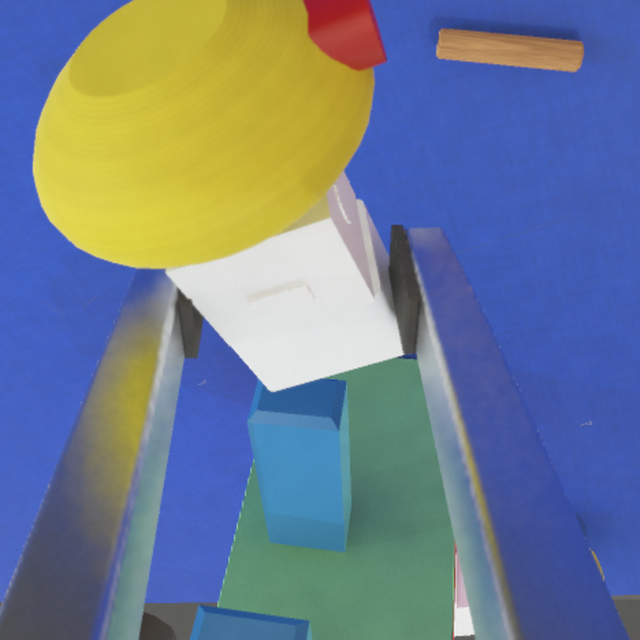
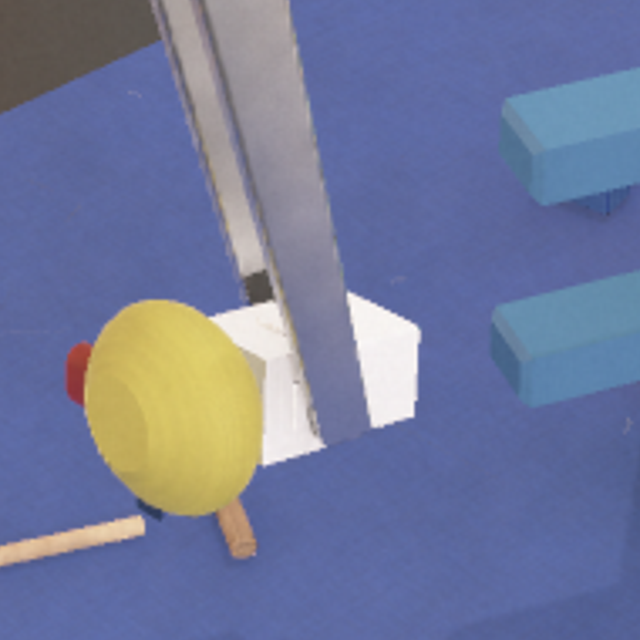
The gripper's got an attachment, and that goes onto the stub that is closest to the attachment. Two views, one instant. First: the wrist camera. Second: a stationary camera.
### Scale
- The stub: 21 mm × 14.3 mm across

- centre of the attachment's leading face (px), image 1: (332, 325)
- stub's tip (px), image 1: (297, 395)
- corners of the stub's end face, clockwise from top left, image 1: (265, 374), (337, 381), (331, 417), (256, 410)
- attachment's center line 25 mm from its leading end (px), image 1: (284, 251)
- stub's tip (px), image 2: (505, 359)
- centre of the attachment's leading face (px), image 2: (376, 352)
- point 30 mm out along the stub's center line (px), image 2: (382, 389)
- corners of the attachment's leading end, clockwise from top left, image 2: (338, 286), (420, 325), (415, 418), (334, 377)
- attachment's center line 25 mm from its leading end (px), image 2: (289, 376)
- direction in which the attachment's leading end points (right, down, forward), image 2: [0.80, -0.27, 0.53]
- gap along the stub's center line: 27.8 mm
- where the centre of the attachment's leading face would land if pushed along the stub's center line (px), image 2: (489, 324)
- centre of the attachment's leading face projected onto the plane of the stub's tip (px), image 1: (336, 411)
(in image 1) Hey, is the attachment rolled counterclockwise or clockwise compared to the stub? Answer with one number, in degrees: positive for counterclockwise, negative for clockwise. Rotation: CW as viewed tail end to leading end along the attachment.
13
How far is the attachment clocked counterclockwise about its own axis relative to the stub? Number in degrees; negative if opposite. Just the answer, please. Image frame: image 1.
13
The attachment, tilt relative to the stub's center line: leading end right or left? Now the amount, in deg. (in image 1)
18° right
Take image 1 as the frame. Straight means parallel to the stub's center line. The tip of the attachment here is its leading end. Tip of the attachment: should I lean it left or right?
Left.
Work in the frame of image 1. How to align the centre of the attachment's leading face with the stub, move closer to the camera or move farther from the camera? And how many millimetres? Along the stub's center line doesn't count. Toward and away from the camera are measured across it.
5.1 mm farther
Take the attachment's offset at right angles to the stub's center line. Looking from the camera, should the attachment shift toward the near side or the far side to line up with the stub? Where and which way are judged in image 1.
Far side
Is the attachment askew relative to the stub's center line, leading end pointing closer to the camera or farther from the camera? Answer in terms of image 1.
farther
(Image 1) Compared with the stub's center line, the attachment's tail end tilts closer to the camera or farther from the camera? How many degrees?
9° closer
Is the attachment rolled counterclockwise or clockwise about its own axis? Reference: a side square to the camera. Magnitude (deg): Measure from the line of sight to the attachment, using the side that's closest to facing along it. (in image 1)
20° clockwise
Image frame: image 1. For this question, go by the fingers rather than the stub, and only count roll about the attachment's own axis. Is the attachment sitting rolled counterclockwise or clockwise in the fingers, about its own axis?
counterclockwise
